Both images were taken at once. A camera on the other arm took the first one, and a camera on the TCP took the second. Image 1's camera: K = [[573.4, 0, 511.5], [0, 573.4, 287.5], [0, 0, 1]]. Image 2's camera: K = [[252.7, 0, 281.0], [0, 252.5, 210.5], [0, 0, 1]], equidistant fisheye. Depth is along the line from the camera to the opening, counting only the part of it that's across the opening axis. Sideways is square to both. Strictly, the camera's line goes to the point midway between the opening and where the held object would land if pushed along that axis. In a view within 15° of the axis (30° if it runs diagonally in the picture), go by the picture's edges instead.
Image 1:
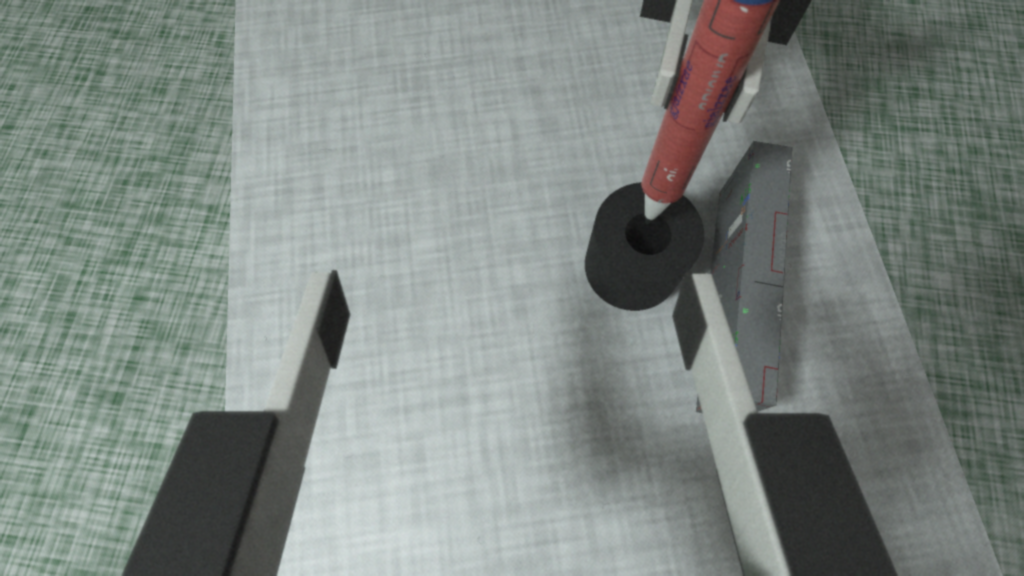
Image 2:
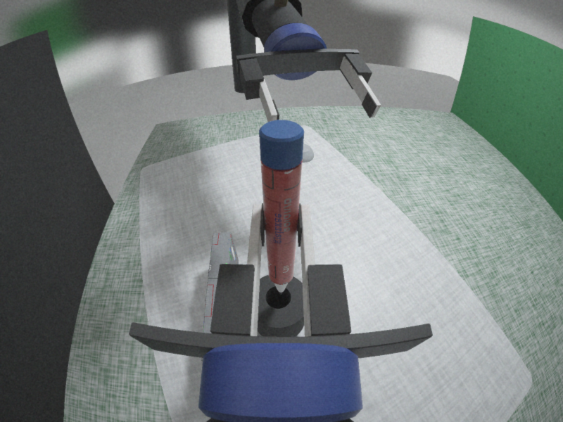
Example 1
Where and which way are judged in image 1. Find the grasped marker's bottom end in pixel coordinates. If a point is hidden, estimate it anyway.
[647, 222]

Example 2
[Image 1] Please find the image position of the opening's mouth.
[648, 233]

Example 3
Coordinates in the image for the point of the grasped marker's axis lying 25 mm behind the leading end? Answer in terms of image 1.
[658, 195]

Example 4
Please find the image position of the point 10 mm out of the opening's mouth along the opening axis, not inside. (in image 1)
[652, 224]

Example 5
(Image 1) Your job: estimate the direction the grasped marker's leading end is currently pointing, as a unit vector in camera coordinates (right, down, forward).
[0.03, 0.35, 0.94]

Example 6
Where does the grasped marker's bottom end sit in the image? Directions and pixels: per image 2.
[280, 293]

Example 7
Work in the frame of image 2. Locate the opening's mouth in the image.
[278, 297]

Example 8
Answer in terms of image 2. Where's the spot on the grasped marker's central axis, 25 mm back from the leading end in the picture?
[281, 279]

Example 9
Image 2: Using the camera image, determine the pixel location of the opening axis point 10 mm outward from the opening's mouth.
[278, 292]

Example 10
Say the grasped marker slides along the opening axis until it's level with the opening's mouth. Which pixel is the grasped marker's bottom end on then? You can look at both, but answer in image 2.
[281, 298]

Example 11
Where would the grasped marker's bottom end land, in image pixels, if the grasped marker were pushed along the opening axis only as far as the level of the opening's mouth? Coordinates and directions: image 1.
[643, 230]

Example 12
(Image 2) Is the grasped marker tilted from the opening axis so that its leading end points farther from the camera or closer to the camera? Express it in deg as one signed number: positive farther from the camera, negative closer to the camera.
1

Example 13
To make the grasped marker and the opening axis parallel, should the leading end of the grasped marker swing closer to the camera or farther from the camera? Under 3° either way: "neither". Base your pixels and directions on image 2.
neither

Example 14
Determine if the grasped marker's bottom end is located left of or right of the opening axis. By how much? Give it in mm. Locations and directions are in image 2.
2 mm right

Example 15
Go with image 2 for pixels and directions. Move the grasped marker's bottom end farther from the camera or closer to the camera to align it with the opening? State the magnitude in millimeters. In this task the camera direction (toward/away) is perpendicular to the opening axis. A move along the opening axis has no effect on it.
1 mm farther

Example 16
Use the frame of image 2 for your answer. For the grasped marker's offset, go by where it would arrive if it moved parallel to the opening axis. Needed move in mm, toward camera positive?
-1 mm

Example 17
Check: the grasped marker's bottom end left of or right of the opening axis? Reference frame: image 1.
left

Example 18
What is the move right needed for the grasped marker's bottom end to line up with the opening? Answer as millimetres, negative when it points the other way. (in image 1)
3
